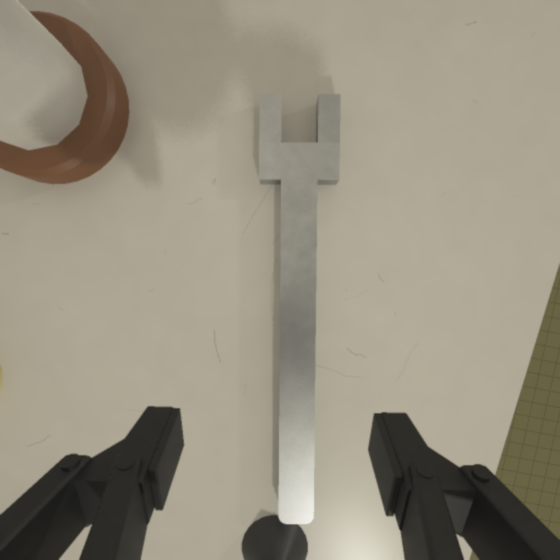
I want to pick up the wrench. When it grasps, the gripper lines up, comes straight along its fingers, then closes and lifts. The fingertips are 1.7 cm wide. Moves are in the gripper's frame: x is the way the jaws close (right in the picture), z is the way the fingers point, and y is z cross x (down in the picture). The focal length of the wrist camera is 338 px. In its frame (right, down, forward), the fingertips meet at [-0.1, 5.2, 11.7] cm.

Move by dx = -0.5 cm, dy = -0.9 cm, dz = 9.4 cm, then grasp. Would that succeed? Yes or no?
Yes

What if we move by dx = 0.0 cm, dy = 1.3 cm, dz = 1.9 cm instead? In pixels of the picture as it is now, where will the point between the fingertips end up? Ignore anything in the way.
[276, 416]

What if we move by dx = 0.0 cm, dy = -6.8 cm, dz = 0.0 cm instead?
[281, 238]

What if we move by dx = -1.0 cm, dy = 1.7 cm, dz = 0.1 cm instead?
[249, 459]

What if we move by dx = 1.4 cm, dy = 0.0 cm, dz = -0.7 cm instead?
[319, 446]
